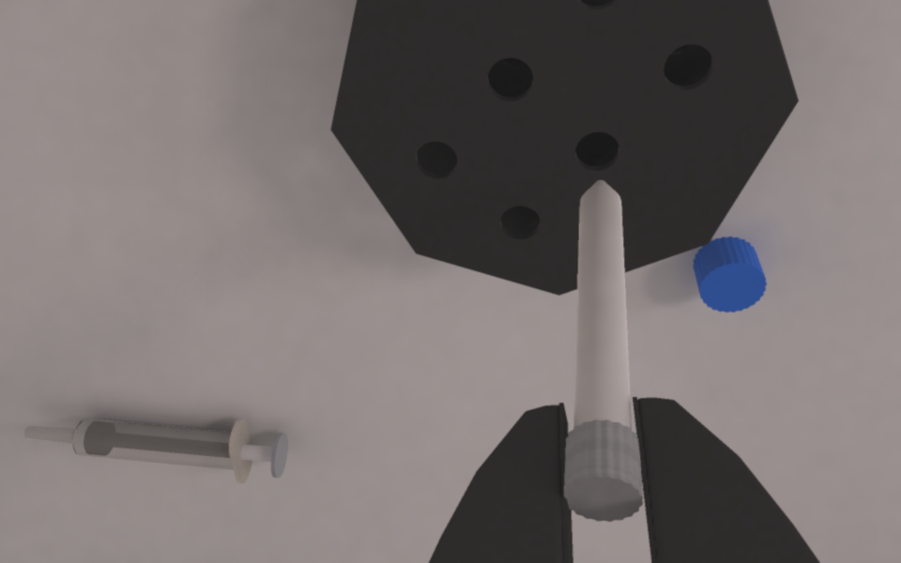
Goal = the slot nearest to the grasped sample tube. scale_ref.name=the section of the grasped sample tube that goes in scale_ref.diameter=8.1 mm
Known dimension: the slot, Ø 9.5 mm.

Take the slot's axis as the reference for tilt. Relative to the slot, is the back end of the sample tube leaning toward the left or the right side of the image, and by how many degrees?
Toward the left side, 3 degrees
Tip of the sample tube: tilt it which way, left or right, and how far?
3° to the left
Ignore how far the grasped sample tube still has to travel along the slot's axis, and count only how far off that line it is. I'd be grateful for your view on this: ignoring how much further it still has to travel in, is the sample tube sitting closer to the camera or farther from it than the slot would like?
farther
